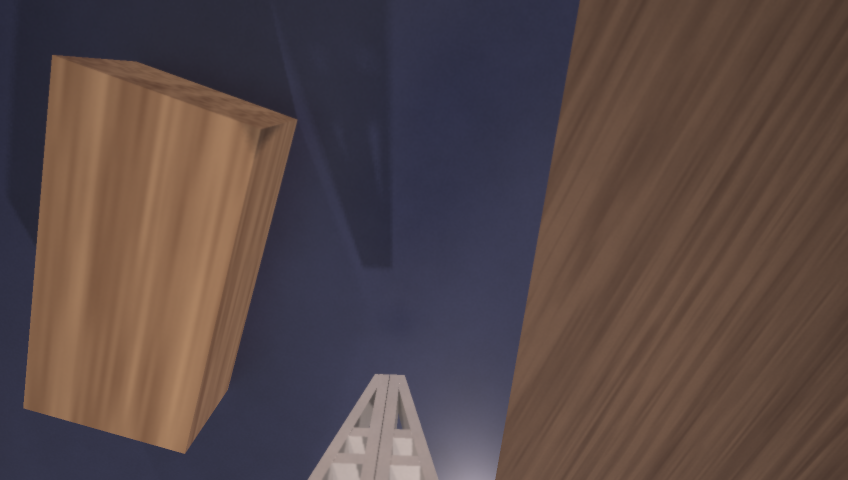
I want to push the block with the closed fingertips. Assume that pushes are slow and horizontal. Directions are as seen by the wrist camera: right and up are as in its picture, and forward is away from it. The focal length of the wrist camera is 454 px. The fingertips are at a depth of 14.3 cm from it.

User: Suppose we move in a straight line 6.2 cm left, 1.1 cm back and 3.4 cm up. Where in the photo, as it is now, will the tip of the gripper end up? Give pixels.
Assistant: [174, 280]

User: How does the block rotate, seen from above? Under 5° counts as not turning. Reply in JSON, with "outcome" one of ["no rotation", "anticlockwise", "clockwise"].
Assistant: {"outcome": "no rotation"}

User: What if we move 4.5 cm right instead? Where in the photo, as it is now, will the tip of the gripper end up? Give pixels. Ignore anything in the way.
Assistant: [532, 386]

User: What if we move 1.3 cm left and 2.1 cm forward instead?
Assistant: [359, 367]

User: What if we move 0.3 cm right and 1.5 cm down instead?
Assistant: [398, 433]
